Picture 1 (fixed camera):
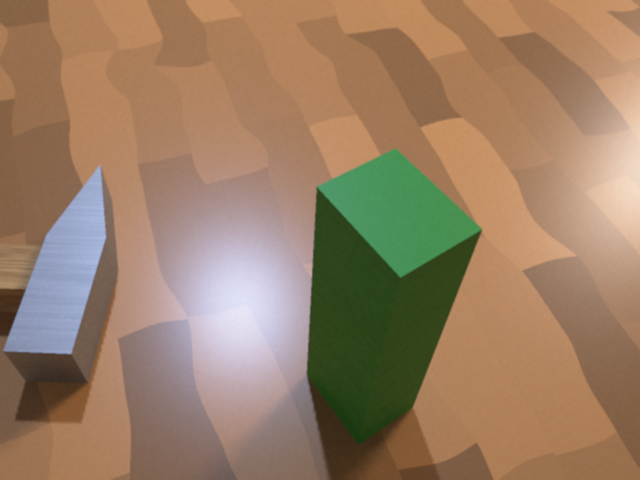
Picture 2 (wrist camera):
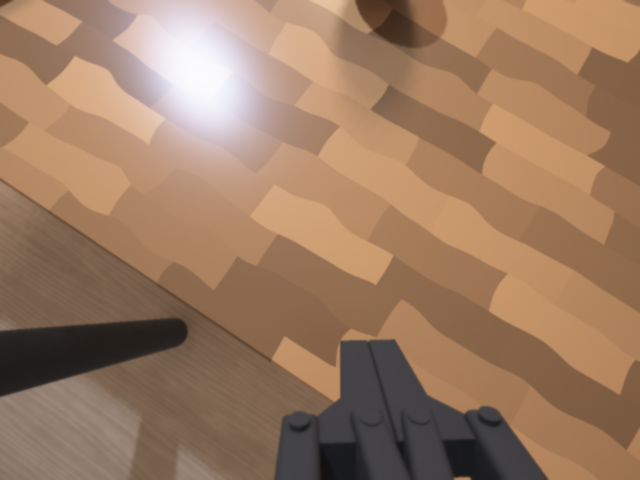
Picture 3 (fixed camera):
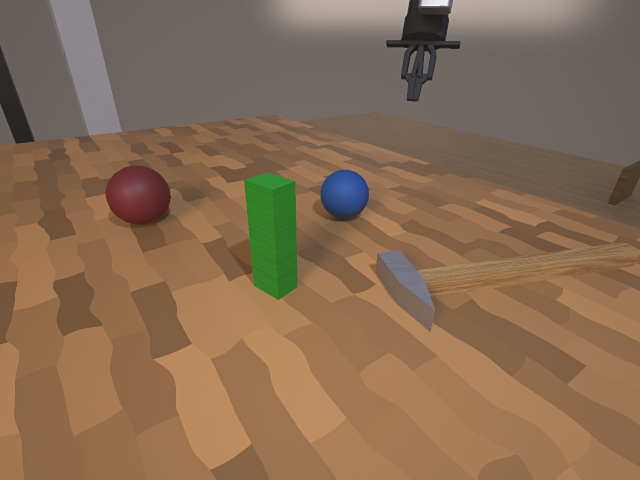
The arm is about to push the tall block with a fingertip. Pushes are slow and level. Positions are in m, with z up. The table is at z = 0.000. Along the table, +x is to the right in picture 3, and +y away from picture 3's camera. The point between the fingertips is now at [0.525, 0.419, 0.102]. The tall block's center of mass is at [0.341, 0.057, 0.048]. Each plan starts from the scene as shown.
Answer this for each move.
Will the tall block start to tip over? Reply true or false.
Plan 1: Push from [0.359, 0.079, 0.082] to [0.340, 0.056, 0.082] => true
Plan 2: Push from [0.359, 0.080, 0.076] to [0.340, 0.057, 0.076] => true
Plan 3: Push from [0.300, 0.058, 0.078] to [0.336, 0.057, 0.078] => true
